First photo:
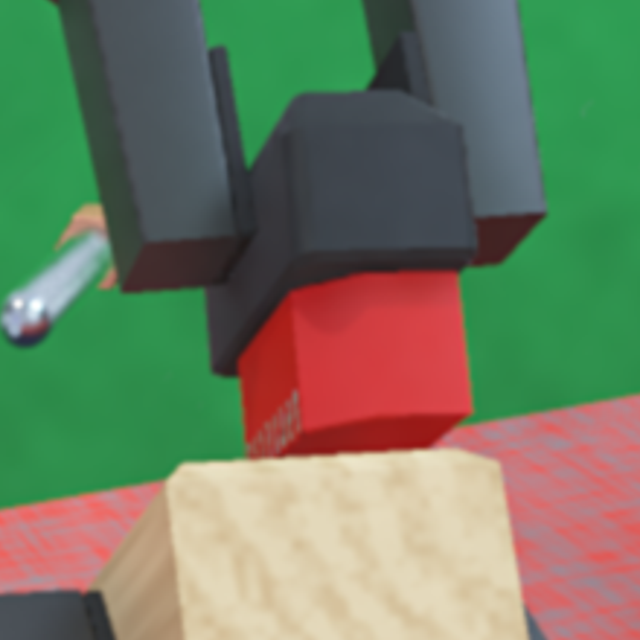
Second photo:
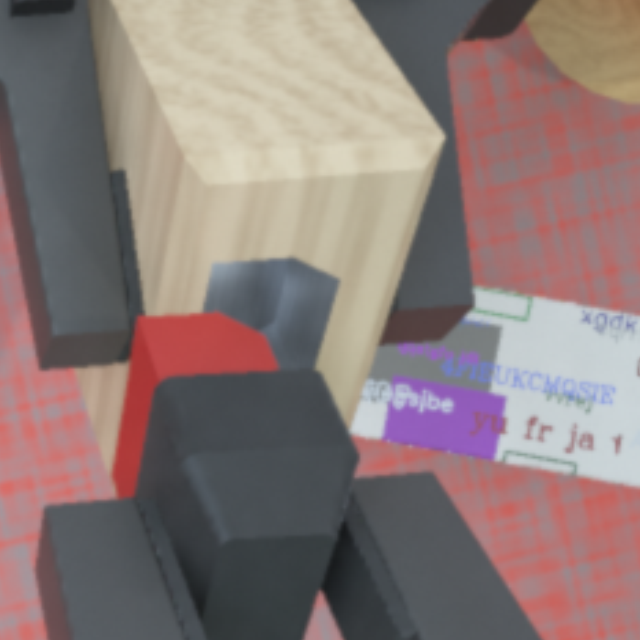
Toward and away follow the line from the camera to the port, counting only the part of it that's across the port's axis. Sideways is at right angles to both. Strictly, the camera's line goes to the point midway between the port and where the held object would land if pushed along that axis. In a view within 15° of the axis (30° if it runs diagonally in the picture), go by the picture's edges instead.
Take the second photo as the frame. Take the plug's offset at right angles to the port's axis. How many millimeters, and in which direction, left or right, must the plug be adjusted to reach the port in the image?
8.4 mm, right
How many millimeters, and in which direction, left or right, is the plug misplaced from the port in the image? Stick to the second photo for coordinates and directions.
8.4 mm, left
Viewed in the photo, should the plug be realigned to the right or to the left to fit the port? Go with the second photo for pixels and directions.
Right
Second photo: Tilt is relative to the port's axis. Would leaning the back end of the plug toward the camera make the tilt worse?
Yes
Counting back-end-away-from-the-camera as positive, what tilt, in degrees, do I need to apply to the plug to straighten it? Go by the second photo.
2 degrees
